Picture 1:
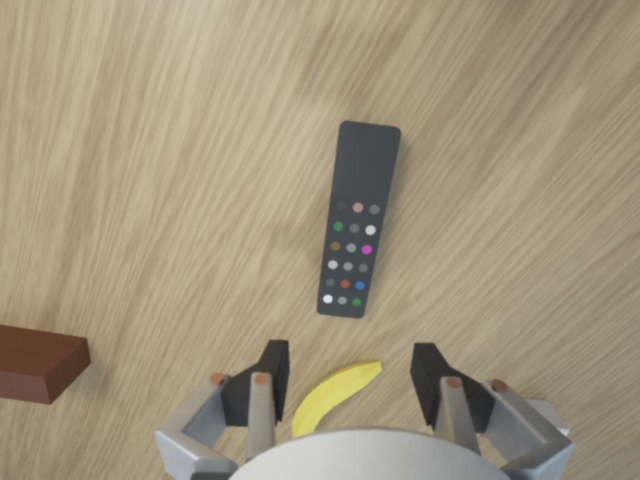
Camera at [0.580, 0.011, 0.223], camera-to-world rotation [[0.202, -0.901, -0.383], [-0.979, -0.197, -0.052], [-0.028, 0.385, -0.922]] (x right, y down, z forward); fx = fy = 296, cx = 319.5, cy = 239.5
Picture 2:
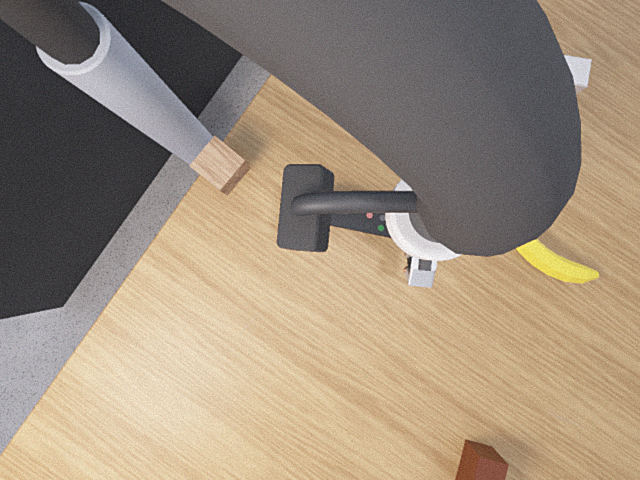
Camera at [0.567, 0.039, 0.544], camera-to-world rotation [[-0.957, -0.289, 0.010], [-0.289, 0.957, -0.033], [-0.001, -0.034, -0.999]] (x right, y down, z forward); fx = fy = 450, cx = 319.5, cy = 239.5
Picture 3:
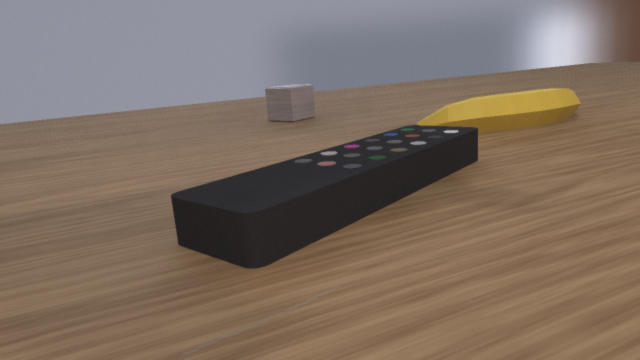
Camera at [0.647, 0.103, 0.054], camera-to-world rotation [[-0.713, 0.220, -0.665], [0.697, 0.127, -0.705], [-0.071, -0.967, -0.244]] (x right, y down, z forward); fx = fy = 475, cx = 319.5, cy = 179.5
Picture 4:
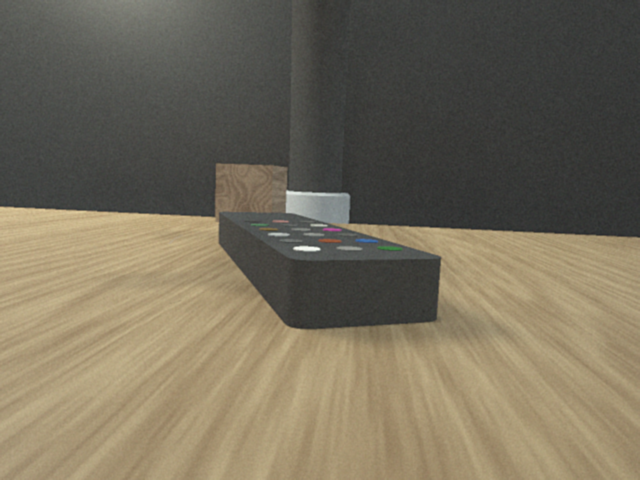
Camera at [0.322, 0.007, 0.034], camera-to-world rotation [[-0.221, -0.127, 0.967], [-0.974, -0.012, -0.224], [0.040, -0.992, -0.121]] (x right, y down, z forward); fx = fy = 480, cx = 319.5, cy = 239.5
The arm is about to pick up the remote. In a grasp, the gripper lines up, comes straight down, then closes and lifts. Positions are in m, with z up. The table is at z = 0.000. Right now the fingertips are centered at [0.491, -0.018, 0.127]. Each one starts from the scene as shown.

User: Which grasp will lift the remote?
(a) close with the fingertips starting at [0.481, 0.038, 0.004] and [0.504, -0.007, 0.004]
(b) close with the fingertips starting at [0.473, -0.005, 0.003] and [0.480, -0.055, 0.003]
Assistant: (b)
